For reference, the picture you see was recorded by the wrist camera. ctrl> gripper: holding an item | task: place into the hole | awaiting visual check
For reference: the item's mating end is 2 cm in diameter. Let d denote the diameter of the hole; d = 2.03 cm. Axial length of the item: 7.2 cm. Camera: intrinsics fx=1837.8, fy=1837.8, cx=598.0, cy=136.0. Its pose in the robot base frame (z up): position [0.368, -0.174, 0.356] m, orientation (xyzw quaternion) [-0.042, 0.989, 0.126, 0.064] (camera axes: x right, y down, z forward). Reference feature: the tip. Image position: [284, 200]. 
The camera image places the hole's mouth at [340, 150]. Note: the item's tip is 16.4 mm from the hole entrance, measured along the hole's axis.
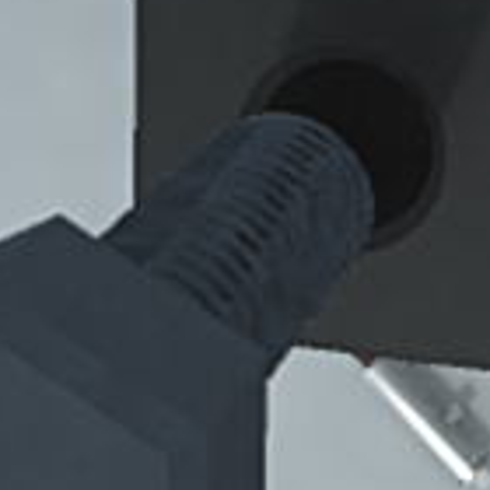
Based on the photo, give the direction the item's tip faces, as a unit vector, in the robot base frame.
[0.01, -0.04, -1.00]
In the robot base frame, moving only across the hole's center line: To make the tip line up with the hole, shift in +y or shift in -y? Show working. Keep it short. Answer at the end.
Move right ≈ 1.5 mm, along [-1.00, -0.07, 0.00]
Move down in the image ≈ -1.2 mm, along [-0.07, 1.00, 0.00]
y: 1.5 × -0.07 + -1.2 × 1.0 = -1.3 mm
=> -y
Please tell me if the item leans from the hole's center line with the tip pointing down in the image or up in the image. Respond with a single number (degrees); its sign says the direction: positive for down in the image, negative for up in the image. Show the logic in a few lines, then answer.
Tip at [284, 200]
50 mm back along its center line: [99, 401]
If it were straight, that would be at [91, 378]
The difference has a component of 22.2 px down in the image
At about 12.02 px/mm, that's 22.2 / 12.02 = 1.8 mm
Its tail end leans asin(1.8 / 50) = 2° that way, so its tip points up in the image
=> -2
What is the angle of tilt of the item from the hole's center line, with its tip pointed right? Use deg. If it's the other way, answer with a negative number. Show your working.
Tip at [284, 200]
50 mm back along its center line: [99, 401]
If it were straight, that would be at [91, 378]
The difference has a component of 6.0 px right
At about 12.26 px/mm, that's 6.0 / 12.26 = 0.5 mm
Its tail end leans asin(0.5 / 50) = 1° that way, so its tip points left
=> -1
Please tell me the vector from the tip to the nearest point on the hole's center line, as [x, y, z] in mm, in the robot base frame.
[-1.4, -1.3, 0.0]
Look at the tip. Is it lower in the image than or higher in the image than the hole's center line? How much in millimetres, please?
lower, 1.2 mm
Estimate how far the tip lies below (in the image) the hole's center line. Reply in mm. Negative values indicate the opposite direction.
1.2
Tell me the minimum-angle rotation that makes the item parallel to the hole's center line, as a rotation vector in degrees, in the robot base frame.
[2, 1, 0]
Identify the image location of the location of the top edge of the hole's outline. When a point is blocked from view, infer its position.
[337, 62]
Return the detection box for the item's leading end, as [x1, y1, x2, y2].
[201, 117, 369, 282]
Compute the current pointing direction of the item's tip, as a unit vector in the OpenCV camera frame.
[0.13, -0.28, 0.95]
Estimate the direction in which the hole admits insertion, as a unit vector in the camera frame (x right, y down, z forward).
[0.14, -0.24, 0.96]
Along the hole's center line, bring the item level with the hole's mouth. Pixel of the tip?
[328, 160]
